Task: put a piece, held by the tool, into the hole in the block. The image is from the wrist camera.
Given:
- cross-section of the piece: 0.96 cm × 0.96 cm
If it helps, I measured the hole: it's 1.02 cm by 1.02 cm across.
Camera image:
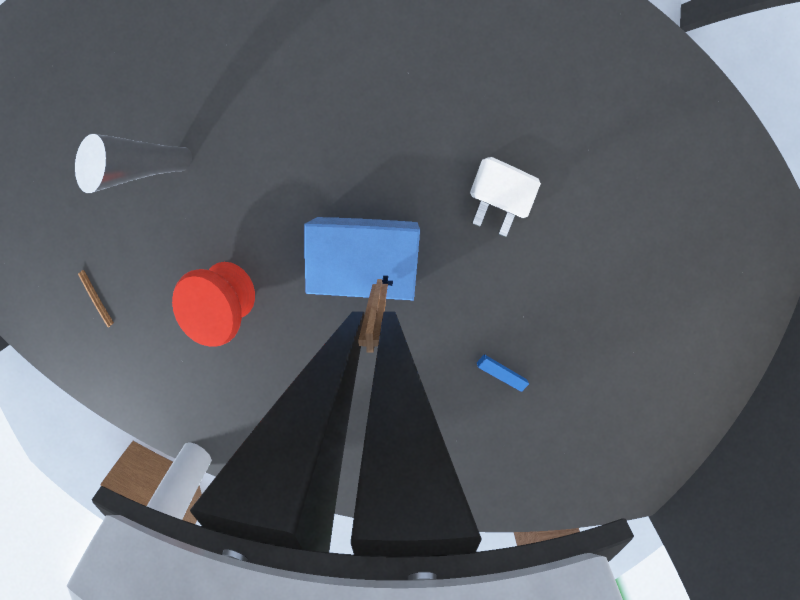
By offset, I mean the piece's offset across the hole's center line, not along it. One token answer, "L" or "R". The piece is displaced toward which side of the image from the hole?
L

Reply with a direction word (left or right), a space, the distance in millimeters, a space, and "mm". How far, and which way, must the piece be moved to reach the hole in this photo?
right 3.1 mm
